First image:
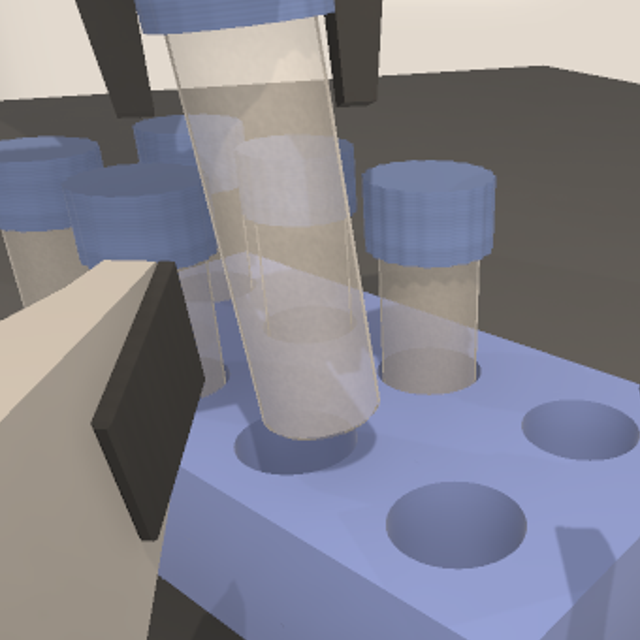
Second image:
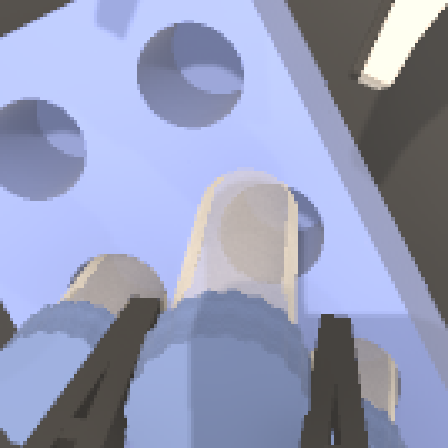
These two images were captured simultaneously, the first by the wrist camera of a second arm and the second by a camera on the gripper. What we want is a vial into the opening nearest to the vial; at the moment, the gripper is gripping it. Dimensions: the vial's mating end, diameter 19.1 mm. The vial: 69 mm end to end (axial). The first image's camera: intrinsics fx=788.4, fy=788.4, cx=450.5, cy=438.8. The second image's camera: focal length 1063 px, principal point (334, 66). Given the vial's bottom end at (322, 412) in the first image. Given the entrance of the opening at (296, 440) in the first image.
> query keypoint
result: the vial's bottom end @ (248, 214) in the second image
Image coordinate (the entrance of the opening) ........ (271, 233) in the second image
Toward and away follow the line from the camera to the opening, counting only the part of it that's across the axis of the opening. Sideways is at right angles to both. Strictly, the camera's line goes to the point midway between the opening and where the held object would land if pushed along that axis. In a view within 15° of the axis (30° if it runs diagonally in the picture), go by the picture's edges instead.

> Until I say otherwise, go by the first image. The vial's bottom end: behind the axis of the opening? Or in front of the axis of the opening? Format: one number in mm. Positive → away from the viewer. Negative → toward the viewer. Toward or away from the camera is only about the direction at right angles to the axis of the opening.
-6
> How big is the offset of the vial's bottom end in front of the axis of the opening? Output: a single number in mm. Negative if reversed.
6
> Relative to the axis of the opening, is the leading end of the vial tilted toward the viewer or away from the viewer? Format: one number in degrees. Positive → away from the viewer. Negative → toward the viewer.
-1
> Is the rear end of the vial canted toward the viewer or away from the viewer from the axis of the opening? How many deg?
Away, 1°
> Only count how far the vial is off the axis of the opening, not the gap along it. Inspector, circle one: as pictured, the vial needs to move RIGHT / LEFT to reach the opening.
Left
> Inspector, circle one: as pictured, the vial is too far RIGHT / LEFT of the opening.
Right
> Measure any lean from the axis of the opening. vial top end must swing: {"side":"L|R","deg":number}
{"side":"R","deg":6}
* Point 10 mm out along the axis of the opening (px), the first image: (291, 389)
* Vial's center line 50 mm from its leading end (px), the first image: (252, 78)
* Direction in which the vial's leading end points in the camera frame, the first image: [0.10, 0.85, 0.52]
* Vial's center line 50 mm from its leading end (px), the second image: (228, 344)
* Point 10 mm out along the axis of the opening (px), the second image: (264, 252)
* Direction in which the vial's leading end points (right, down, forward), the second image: [-0.02, -0.24, 0.97]
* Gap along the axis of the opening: 9 mm
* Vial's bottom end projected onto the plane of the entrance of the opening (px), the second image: (255, 200)
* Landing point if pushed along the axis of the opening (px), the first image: (326, 456)
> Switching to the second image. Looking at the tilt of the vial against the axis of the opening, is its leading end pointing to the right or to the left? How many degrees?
Left, 6°
